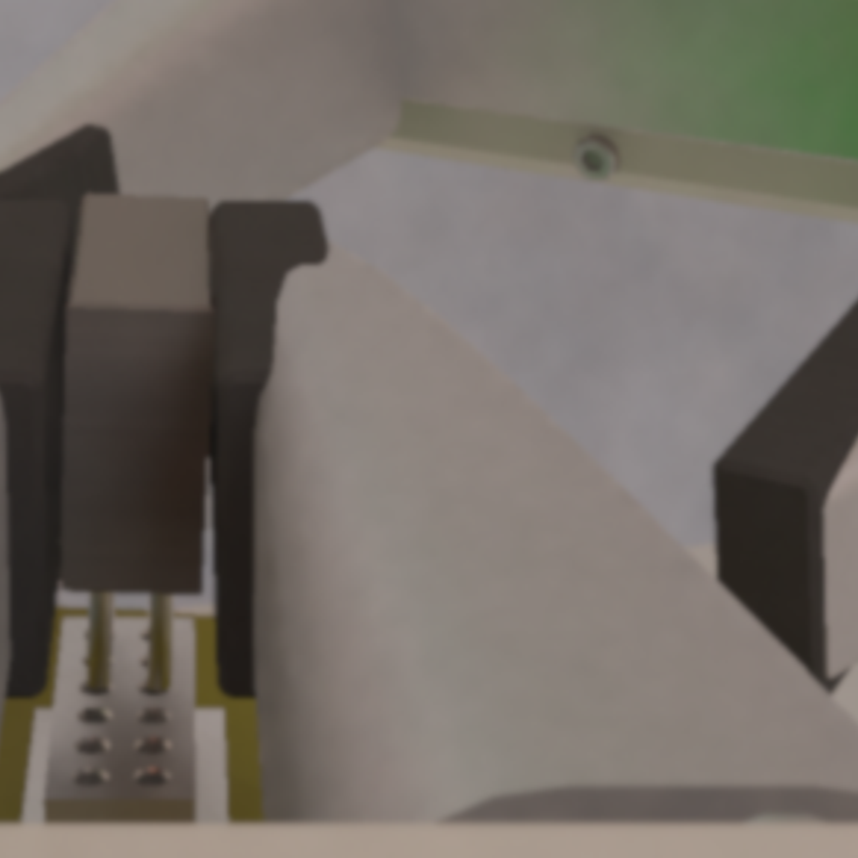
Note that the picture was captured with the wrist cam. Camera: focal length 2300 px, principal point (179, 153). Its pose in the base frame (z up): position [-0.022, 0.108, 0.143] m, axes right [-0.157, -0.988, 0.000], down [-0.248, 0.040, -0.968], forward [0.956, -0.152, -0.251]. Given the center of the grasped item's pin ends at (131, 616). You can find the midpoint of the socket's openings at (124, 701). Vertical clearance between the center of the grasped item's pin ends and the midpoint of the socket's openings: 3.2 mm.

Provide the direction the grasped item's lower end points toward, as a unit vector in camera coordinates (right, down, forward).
[-0.04, 0.97, 0.25]

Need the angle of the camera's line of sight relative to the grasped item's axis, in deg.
64.0

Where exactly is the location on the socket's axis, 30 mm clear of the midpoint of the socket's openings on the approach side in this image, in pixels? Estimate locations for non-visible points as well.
(121, 217)

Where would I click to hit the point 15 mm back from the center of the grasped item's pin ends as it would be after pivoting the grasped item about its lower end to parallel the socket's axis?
(130, 385)

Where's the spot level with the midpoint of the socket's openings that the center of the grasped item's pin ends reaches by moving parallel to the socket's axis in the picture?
(132, 664)

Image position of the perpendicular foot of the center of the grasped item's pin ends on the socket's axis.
(124, 651)

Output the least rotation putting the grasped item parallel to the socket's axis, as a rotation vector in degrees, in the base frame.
[-2, 0, 0]

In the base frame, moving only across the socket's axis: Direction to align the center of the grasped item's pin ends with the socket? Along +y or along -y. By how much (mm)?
1 mm +y

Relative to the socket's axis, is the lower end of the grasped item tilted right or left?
left

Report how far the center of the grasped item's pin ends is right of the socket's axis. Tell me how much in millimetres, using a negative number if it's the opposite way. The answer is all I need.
0

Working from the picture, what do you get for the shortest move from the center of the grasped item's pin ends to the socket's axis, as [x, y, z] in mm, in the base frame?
[-4.6, 1.1, 0.0]

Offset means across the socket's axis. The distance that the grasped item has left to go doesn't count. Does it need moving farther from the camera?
No.
